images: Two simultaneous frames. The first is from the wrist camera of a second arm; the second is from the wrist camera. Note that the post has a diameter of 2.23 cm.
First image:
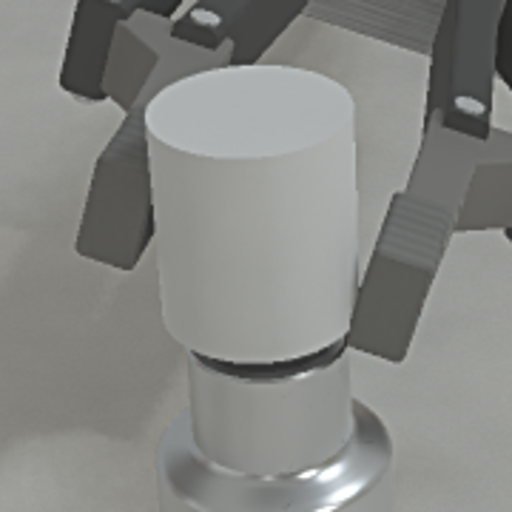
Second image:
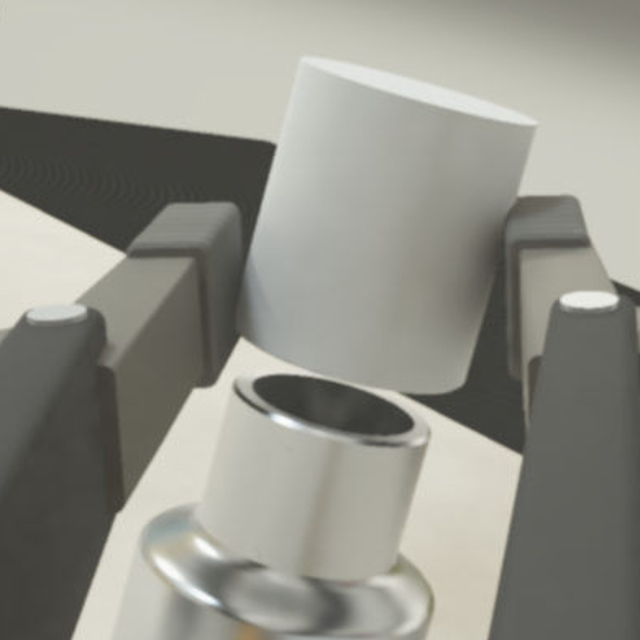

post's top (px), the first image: (266, 335)
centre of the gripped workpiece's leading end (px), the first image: (261, 309)
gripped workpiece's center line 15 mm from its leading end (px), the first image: (255, 211)
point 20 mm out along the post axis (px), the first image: (259, 206)
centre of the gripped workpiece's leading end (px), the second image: (348, 350)
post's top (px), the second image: (333, 403)
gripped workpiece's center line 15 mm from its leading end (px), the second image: (384, 220)
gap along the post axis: 5.5 mm
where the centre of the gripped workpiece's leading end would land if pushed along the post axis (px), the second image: (335, 398)
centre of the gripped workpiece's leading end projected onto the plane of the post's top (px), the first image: (263, 344)
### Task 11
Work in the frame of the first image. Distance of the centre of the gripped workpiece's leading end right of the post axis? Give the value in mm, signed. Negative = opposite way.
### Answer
-0.6
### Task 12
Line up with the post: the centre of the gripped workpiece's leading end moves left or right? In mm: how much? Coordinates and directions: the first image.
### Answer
0.6 mm right
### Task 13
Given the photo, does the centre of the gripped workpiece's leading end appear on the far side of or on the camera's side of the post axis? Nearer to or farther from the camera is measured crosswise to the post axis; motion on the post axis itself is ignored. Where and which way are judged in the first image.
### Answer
camera's side
